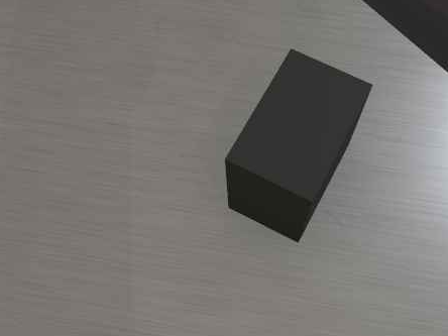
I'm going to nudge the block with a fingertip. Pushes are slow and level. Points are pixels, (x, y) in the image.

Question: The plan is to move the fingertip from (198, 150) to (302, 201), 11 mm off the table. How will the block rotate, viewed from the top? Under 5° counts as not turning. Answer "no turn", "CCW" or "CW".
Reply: CCW
